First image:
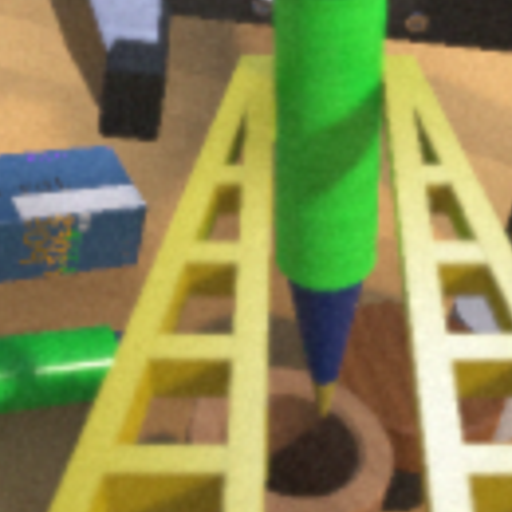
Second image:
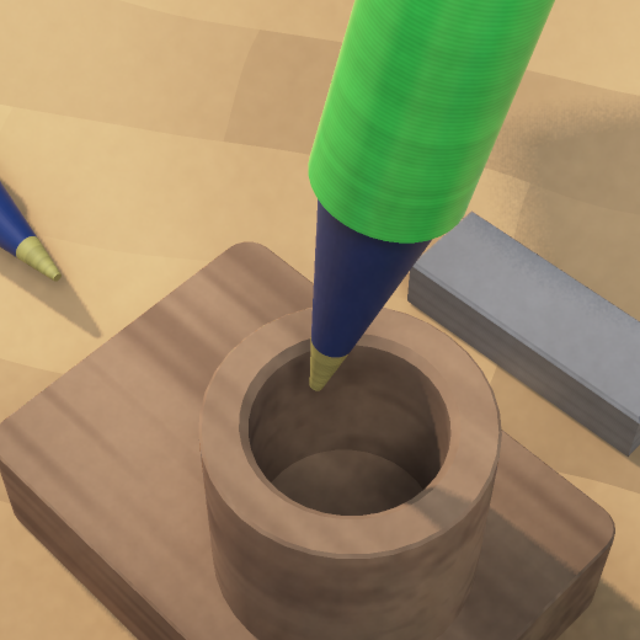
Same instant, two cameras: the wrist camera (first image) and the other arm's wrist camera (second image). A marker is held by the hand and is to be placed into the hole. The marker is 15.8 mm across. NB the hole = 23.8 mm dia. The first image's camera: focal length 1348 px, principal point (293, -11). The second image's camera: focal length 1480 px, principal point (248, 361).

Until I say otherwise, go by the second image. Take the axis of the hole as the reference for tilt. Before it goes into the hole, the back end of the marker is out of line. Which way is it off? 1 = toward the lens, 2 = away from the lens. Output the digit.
2

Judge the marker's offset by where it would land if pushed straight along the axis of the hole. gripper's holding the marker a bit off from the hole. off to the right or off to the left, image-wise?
to the left

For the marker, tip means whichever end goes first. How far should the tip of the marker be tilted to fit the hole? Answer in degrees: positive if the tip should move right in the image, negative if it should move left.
+11.7°

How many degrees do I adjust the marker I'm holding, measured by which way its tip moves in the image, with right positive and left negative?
11.7°
